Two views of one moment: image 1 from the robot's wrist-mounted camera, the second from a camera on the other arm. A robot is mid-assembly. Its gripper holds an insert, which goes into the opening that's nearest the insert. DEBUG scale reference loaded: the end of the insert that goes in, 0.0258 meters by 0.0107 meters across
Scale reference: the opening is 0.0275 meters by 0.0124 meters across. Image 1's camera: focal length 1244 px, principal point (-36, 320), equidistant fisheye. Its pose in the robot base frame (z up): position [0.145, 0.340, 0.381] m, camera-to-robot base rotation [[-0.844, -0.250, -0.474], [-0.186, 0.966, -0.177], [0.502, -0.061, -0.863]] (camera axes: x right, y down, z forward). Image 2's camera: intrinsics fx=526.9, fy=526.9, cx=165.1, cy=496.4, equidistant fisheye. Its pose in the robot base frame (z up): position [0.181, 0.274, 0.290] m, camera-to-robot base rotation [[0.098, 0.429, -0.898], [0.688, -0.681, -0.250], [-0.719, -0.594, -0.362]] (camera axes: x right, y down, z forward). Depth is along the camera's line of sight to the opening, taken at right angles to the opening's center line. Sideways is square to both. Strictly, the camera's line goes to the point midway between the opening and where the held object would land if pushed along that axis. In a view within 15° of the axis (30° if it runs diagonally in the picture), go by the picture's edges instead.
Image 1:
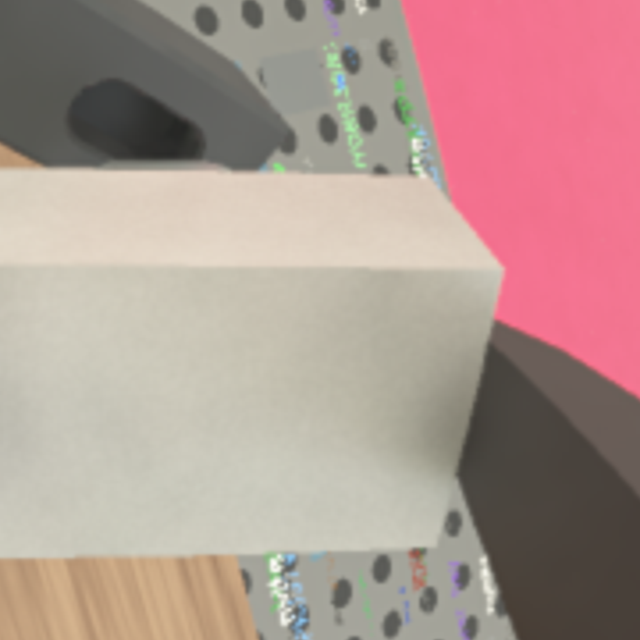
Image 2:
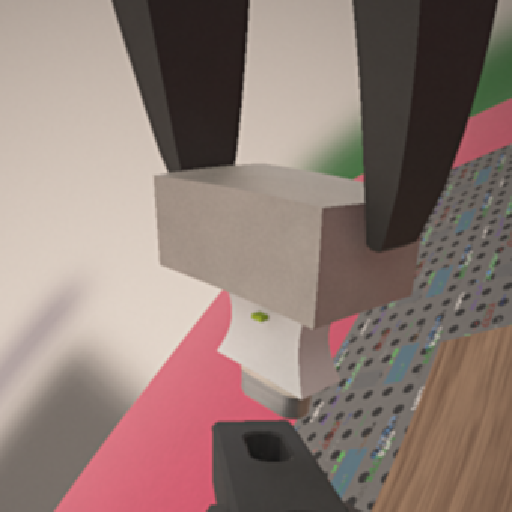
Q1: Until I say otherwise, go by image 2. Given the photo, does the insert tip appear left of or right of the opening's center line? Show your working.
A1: Tip at (274, 399), opening at (267, 445)
Gap along the axis ≈ 14.9 mm
Pushed straight in, it lands at (273, 444)
Its miss has a component of 6.2 px right
Scale that way ≈ 3.12 px/mm
Offset = 6.2 / 3.12 = 2.0 mm
=> right

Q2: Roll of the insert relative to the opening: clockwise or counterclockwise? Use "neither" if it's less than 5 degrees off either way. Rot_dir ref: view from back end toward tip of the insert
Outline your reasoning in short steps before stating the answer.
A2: Across its tip, its midline runs from (248, 383) to (302, 417)
Matched to the opening, that would run from (268, 379) to (281, 421)
So it's rolled about 35° counterclockwise
=> counterclockwise

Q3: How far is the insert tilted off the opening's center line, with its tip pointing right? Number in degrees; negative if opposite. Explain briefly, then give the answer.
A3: Tip at (274, 399)
50 mm back along its center line: (283, 242)
If it were straight, that would be at (274, 236)
The difference has a component of 7.5 px right
At about 3.62 px/mm, that's 7.5 / 3.62 = 2.1 mm
Its back end leans asin(2.1 / 50) = 2° that way, so its tip points left
=> -2

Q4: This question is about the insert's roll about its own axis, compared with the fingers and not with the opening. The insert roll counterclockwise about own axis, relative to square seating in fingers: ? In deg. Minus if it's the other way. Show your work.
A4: Across its tip, its midline runs from (248, 383) to (302, 417)
Square in the fingers, that would run from (246, 384) to (304, 416)
So it's rolled about 3° clockwise
=> -3

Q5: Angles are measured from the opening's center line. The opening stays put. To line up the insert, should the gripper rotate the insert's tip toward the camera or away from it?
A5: Rotate the tip 17° toward the camera.

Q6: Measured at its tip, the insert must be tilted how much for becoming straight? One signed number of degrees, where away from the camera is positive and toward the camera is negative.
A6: -17°
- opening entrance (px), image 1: (137, 134)
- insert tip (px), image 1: (161, 190)
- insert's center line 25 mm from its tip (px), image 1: (185, 259)
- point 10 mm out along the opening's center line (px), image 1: (158, 165)
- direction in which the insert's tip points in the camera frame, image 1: [0.00, -0.49, 0.87]
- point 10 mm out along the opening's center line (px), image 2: (267, 414)
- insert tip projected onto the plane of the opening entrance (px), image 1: (130, 143)
